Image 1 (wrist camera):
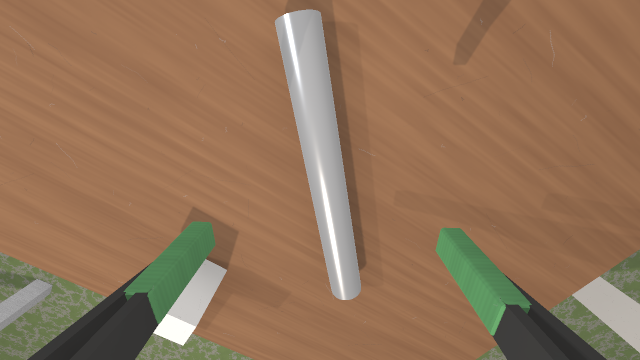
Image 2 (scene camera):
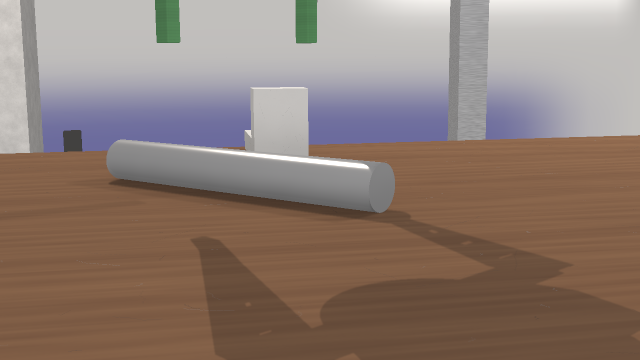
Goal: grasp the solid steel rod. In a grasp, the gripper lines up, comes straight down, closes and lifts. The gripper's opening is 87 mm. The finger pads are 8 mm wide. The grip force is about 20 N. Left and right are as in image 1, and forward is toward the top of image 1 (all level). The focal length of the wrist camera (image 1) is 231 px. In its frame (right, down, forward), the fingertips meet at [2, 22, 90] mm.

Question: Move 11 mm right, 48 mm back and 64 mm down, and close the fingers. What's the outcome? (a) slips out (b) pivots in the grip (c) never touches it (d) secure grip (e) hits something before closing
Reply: a

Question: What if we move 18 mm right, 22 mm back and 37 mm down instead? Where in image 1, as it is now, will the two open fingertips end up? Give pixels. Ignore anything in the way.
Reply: [280, 228] and [433, 232]

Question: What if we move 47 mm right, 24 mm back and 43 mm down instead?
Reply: [330, 226] and [478, 230]
